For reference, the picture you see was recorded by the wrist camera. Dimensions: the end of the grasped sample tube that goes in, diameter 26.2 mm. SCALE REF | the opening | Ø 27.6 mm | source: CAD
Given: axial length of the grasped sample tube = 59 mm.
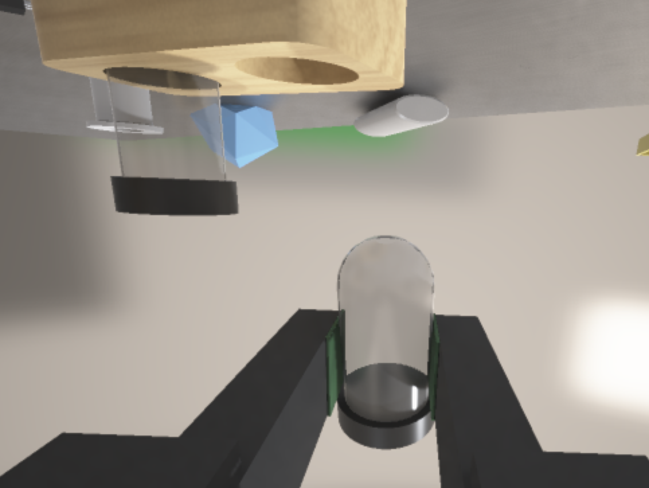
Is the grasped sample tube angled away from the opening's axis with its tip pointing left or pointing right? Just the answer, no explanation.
left

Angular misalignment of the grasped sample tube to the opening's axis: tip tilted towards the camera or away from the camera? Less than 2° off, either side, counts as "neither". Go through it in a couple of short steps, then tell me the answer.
If it were straight, the grasped sample tube would be seen about 96° from end-on
It's seen about 113° from end-on
Its back end leans 113 - 96 = 17° away from the camera, so its tip points towards the camera
Answer: towards

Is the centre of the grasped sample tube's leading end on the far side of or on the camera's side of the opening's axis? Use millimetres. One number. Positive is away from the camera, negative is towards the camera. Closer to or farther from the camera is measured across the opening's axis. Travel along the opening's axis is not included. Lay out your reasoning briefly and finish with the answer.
Tip at (385, 239), opening at (298, 72)
Gap along the axis ≈ 36.4 mm
Pushed straight in, it lands at (389, 75)
Its miss has a component of 4.2 px towards the camera
Scale that way ≈ 0.93 px/mm
Offset = 4.2 / 0.93 = 4.5 mm
Answer: -4.5
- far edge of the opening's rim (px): (303, 83)
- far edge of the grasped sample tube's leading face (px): (384, 235)
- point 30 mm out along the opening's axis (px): (303, 209)
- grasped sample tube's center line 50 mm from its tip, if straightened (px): (381, 418)
